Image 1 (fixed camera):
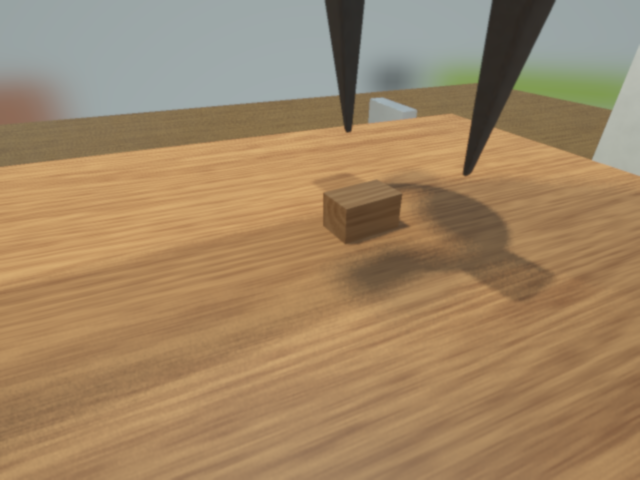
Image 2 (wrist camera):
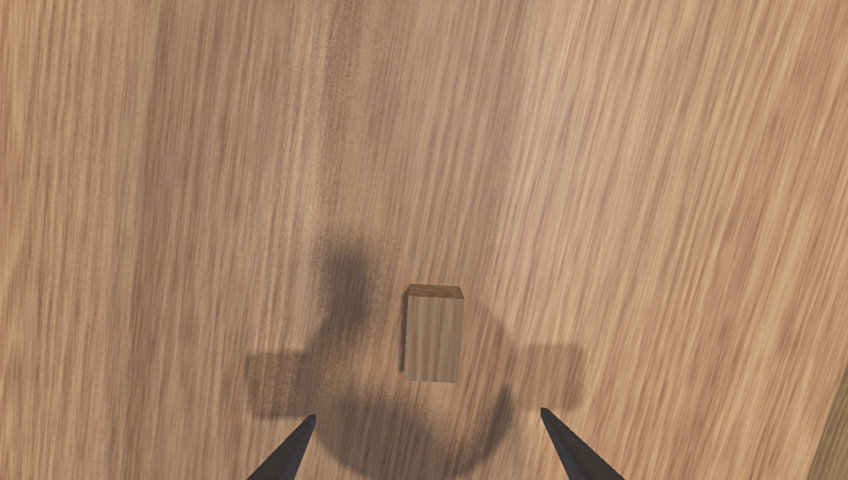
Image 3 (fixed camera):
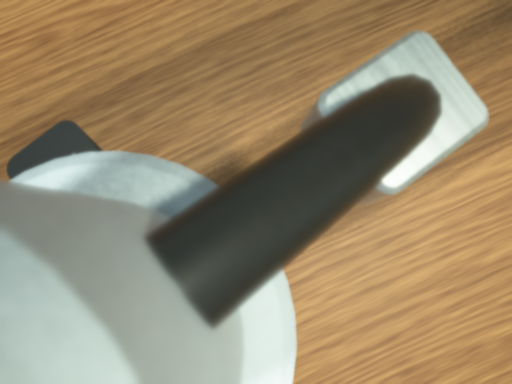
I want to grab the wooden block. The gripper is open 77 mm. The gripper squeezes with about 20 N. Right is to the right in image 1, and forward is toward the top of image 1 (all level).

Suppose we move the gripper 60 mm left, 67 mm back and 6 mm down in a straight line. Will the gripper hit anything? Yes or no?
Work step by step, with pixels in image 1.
Path of the gripper's tip: [398, 150] to [259, 230]
Height above the table: 38 mm to 33 mm
Nothing is in the way.
Answer: No
